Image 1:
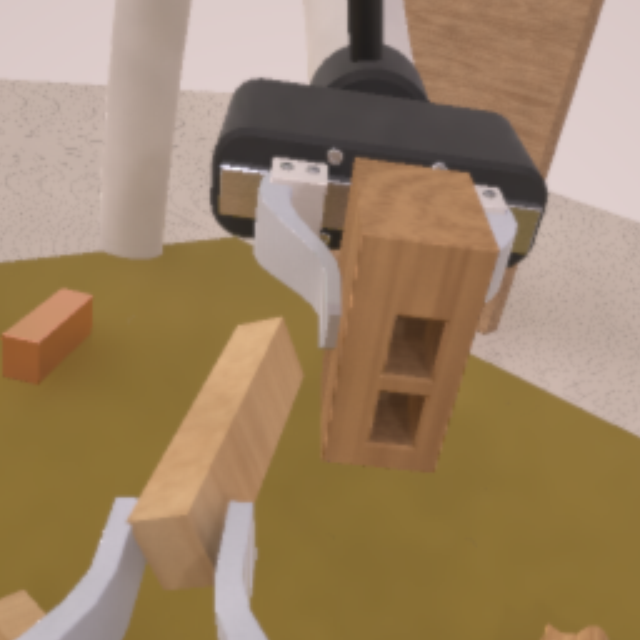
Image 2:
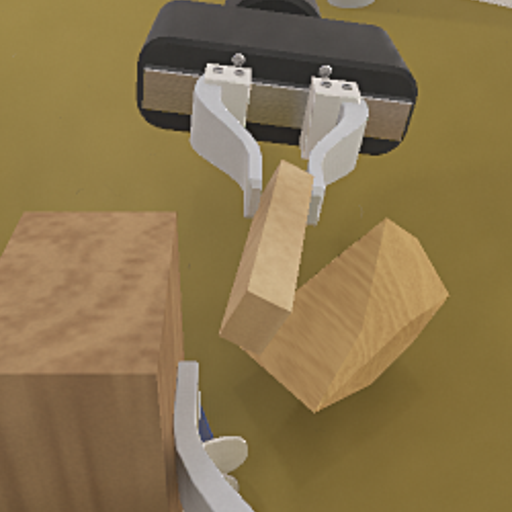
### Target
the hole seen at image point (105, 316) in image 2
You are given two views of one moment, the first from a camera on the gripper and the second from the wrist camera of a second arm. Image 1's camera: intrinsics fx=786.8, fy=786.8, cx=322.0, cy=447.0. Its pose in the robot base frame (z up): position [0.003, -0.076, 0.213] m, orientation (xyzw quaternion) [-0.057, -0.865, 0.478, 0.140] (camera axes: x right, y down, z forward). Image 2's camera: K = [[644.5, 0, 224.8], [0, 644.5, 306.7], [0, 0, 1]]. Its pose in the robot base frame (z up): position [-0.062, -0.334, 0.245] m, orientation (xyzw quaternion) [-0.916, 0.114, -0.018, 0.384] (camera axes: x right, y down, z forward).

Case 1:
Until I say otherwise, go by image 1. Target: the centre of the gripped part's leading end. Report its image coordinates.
(271, 350)
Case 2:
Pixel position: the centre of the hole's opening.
(414, 349)
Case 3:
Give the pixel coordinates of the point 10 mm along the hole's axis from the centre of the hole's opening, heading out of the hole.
(418, 373)
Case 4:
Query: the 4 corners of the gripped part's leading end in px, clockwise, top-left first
(237, 325), (282, 316), (303, 375), (260, 382)
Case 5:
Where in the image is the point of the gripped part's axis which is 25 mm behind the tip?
(242, 410)
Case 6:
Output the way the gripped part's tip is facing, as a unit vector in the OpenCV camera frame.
[0.18, -0.59, 0.79]
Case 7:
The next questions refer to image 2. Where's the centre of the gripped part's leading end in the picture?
(253, 324)
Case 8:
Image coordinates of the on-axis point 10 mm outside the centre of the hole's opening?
(112, 290)
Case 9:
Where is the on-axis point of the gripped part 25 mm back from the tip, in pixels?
(268, 263)
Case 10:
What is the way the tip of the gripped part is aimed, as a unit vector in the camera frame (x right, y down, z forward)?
[-0.18, 0.60, -0.78]
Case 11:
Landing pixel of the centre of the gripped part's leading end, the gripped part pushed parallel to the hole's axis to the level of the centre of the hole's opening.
(254, 329)
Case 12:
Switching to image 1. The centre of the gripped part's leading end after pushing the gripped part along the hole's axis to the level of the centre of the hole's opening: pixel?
(271, 346)
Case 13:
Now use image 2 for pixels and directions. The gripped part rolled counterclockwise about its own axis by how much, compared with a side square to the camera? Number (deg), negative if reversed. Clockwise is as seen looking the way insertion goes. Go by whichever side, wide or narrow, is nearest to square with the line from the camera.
16
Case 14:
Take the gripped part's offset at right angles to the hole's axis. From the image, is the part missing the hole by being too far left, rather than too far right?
No
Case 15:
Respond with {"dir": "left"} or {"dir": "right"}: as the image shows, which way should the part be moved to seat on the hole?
{"dir": "left"}
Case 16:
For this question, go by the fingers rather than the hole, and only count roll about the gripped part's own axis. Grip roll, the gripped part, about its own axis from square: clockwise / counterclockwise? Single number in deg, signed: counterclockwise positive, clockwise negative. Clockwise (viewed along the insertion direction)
18
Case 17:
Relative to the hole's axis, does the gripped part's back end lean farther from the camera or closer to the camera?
Closer
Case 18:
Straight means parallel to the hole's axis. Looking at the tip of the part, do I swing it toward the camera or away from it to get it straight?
Toward
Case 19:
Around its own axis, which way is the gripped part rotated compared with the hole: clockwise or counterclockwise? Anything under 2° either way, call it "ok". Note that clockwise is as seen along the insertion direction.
Counterclockwise
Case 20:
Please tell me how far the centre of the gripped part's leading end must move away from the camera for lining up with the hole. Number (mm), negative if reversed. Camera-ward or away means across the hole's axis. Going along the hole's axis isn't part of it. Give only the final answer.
0
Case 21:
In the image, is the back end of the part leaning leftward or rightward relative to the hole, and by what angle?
Rightward, 10°
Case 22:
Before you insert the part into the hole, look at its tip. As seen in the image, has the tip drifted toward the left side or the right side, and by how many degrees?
The left side, 10 degrees
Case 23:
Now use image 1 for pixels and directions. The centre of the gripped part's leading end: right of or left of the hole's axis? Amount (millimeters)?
33 mm left
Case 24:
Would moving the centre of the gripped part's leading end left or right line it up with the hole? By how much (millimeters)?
33 mm right
